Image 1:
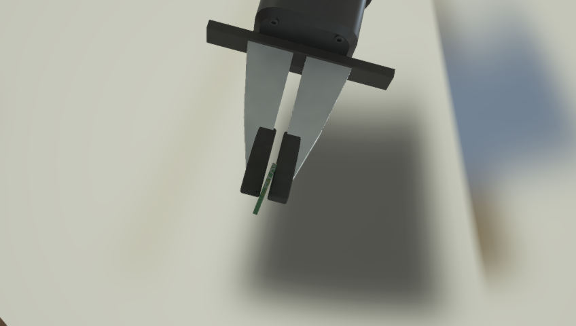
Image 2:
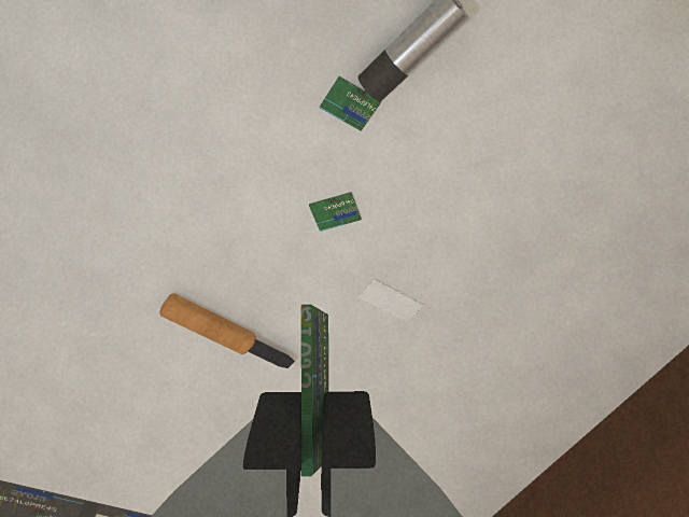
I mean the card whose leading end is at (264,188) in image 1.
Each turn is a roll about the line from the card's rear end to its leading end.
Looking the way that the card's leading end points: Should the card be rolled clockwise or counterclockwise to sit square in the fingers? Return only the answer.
clockwise
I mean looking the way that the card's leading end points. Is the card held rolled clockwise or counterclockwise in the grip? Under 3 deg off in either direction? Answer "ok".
counterclockwise
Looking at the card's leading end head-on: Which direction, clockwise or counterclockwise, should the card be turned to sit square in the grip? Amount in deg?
7 deg counterclockwise
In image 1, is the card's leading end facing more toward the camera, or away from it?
toward
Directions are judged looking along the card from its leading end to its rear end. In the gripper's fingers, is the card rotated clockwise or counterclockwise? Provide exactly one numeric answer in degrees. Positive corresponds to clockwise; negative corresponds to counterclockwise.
7
